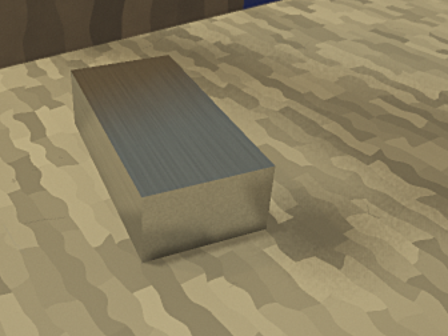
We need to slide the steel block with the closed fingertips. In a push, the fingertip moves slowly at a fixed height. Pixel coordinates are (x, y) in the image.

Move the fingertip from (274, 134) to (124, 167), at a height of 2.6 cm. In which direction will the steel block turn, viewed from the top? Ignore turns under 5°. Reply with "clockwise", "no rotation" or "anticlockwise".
clockwise

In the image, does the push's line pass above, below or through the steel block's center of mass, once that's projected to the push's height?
Below it

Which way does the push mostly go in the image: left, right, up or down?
left
